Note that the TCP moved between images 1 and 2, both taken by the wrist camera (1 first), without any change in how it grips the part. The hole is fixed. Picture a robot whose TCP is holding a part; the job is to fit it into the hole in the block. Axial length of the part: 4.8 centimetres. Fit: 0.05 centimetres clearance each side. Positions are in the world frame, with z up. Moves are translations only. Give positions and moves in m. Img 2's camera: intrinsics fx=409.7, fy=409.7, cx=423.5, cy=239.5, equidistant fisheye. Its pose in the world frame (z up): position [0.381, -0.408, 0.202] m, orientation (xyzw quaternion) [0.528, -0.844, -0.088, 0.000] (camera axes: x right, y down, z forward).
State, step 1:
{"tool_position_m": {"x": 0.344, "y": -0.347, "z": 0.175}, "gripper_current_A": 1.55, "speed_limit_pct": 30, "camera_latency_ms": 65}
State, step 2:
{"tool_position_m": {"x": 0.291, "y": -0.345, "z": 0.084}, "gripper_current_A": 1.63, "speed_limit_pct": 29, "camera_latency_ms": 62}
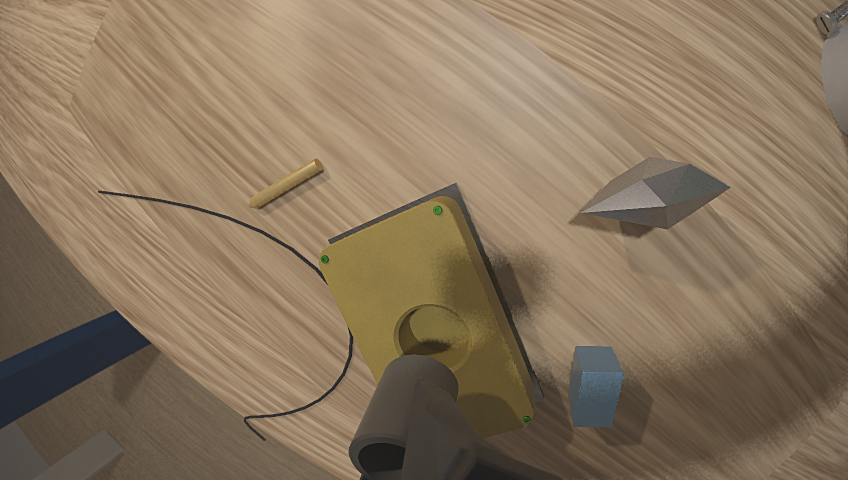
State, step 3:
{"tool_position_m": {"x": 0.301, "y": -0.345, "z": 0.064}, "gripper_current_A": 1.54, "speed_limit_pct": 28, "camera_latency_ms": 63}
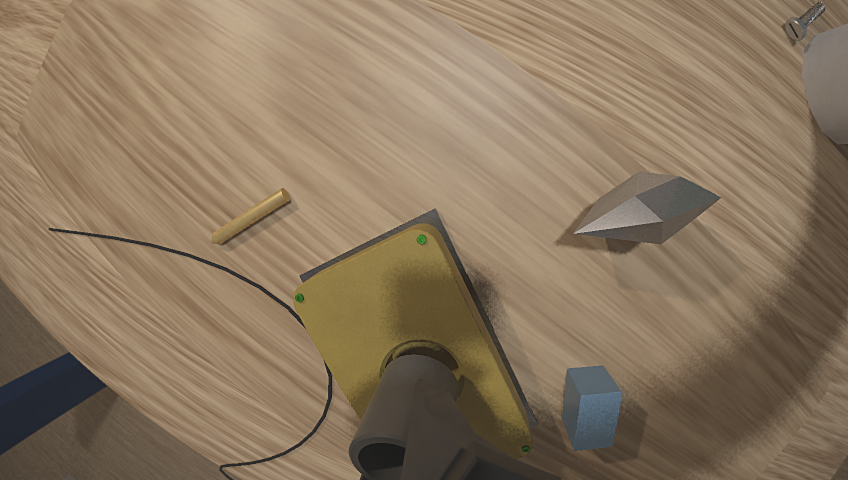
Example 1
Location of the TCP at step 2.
{"x": 0.291, "y": -0.345, "z": 0.084}

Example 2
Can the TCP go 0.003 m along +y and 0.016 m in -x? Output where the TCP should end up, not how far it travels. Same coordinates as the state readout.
{"x": 0.285, "y": -0.342, "z": 0.064}

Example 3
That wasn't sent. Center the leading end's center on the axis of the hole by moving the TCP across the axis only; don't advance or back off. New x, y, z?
{"x": 0.301, "y": -0.345, "z": 0.064}
